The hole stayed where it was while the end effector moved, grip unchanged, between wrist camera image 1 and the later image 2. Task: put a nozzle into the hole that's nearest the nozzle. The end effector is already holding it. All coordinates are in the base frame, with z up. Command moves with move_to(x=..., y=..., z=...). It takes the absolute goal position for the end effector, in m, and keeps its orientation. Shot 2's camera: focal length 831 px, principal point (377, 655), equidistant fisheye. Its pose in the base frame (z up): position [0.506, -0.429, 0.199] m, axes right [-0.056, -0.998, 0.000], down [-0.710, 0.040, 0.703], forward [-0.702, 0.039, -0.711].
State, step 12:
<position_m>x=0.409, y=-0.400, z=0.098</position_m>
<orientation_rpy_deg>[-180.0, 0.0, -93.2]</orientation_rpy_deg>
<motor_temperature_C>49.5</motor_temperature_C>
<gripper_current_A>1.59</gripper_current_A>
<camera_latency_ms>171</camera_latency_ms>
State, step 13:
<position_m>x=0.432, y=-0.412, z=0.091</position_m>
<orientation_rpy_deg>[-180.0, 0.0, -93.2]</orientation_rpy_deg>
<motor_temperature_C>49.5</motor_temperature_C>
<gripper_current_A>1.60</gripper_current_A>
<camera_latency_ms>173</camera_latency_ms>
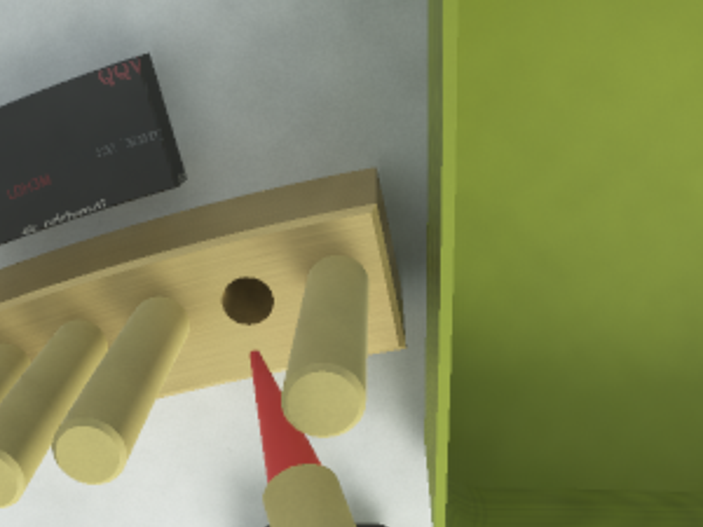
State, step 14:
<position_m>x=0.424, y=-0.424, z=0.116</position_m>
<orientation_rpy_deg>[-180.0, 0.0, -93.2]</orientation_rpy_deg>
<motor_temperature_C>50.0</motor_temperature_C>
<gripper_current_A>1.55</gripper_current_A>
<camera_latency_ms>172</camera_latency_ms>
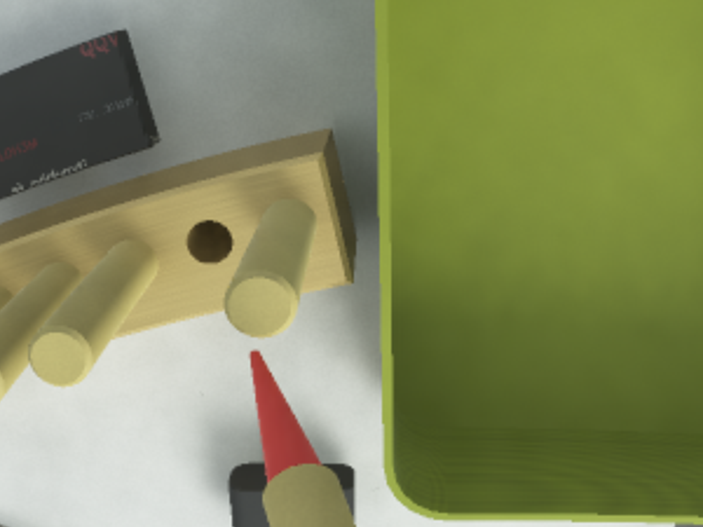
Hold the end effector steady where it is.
move_to(x=0.424, y=-0.424, z=0.116)

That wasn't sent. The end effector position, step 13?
x=0.432, y=-0.412, z=0.091

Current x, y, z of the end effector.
x=0.424, y=-0.424, z=0.116
